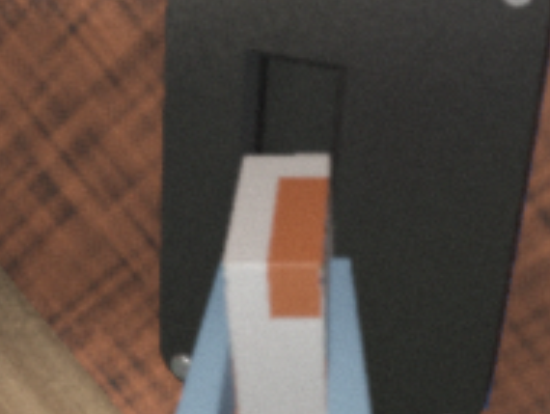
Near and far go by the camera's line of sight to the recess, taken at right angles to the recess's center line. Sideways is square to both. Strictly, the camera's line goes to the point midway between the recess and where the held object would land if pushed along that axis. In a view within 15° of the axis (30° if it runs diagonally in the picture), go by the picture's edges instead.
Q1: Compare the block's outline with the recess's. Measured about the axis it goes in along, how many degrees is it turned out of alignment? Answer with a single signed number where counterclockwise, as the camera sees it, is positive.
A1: +7 degrees
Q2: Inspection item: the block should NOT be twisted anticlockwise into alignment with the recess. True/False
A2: True
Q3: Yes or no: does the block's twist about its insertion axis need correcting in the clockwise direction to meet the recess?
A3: Yes
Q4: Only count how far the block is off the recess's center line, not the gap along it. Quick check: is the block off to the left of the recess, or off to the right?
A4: It's off to the right.
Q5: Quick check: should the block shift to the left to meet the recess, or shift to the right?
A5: It should shift to the left.
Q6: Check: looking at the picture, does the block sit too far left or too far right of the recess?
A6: Too far right
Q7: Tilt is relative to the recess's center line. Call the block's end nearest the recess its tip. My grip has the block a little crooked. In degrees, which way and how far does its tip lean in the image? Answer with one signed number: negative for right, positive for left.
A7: 13°
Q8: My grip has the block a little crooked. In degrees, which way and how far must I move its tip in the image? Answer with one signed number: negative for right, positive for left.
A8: -13°
